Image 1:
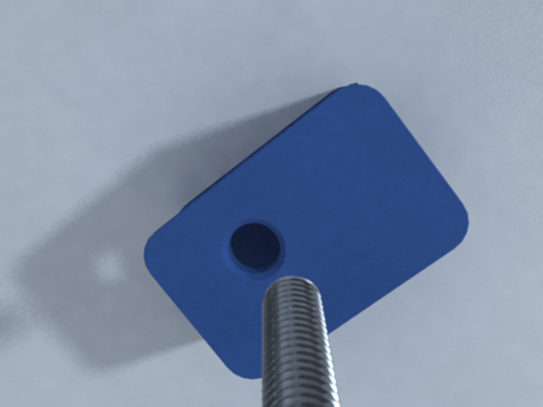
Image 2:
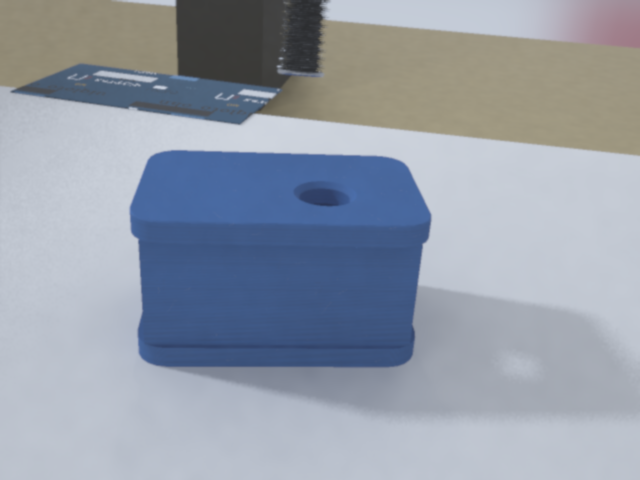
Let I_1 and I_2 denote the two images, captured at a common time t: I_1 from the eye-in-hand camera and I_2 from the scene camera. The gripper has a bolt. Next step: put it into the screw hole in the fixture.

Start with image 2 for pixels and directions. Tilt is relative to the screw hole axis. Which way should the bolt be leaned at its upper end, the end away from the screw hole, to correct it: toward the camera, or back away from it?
Toward the camera
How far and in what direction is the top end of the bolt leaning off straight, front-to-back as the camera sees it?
12° away from the camera
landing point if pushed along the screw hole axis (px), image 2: (296, 180)
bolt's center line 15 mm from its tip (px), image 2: (304, 27)
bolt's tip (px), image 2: (300, 74)
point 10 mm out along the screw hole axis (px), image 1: (250, 258)
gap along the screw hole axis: 37 mm
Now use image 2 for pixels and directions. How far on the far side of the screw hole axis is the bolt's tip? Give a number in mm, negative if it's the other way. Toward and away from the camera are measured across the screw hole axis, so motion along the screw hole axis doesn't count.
10
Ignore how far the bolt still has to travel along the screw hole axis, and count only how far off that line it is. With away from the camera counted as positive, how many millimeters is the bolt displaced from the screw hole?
10 mm
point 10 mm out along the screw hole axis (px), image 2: (326, 165)
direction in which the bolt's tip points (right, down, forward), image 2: [-0.09, 0.96, 0.26]
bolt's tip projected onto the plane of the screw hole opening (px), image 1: (296, 259)
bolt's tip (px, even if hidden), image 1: (292, 300)
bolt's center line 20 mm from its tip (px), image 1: (295, 345)
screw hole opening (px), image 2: (325, 193)
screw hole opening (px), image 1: (253, 250)
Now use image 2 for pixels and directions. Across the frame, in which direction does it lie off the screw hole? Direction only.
left
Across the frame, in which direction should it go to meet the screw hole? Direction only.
right
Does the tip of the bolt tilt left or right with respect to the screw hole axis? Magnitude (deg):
2° left
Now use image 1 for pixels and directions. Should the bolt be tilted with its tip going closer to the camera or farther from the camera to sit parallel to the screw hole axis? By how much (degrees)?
9° farther
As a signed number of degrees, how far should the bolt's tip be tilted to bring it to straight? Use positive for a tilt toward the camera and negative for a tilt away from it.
-9°
